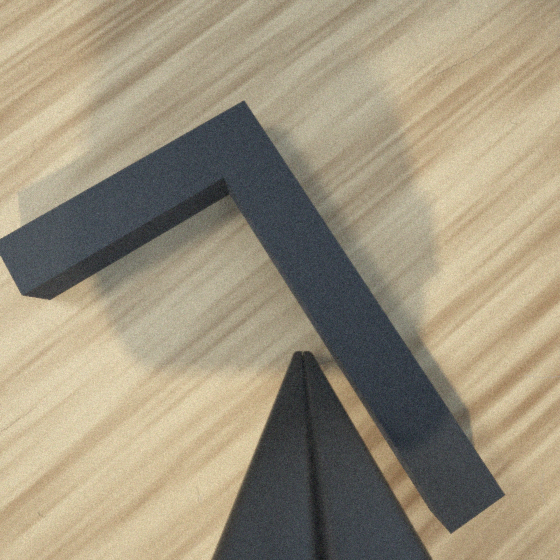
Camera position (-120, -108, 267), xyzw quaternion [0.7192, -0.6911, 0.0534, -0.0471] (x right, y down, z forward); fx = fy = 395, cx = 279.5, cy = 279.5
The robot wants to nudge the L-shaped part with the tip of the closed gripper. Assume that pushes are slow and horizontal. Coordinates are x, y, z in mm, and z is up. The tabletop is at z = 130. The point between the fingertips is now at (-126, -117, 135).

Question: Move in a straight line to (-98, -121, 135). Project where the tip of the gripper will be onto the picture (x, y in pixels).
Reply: (317, 273)

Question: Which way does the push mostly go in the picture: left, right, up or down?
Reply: up

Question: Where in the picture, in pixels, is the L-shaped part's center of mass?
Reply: (263, 273)

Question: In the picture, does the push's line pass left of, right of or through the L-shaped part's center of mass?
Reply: Right of it

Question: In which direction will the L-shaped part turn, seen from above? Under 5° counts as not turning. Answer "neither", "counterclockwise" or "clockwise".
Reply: counterclockwise
